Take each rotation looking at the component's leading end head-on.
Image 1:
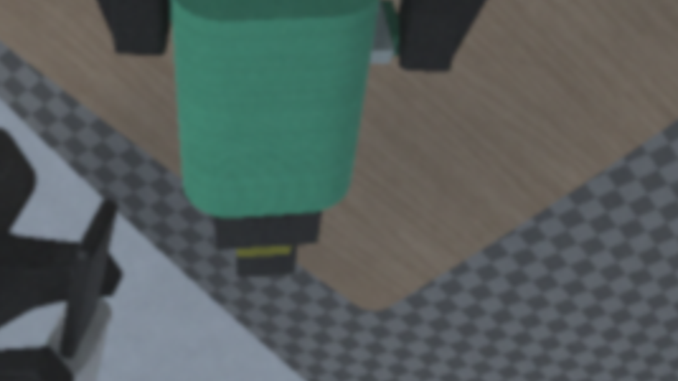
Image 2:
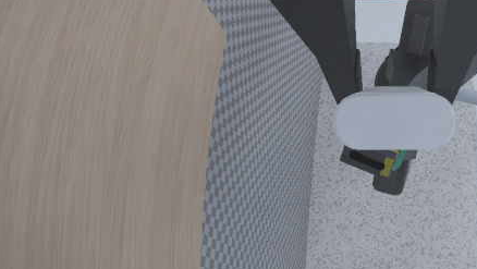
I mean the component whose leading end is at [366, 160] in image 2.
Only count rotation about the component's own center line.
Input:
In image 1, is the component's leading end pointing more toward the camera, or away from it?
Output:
away
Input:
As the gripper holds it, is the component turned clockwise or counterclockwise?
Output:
clockwise
